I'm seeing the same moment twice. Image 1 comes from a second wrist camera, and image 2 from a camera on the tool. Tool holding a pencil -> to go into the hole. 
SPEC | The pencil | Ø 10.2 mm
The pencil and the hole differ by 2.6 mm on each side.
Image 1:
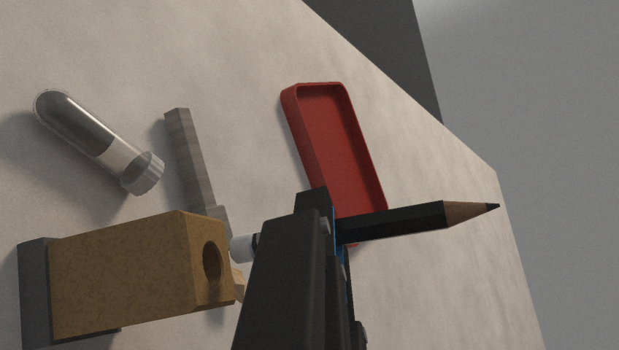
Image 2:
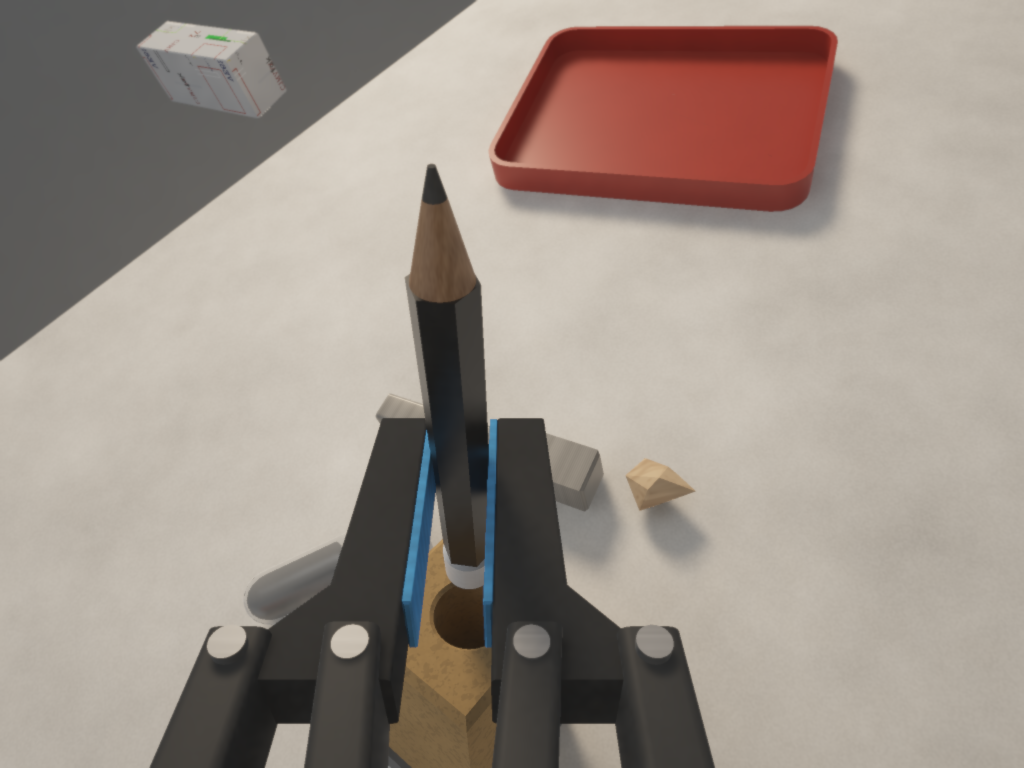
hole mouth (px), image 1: (213, 264)
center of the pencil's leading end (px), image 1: (234, 250)
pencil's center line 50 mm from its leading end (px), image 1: (369, 227)
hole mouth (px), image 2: (470, 612)
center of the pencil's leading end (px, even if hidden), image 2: (470, 568)
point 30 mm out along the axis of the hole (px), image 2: (463, 520)
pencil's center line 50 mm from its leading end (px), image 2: (454, 408)
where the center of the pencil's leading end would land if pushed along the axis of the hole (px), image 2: (471, 586)
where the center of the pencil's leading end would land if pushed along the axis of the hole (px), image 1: (217, 254)
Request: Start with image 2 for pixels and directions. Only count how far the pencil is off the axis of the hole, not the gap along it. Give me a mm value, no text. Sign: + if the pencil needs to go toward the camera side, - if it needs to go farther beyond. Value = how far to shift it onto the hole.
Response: 6
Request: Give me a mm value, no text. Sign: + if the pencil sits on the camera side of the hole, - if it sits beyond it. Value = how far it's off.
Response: -6
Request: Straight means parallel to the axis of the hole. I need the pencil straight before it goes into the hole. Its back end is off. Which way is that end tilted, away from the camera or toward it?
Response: Toward the camera.
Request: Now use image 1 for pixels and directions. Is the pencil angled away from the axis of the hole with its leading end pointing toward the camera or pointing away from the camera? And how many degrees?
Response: away, 5°
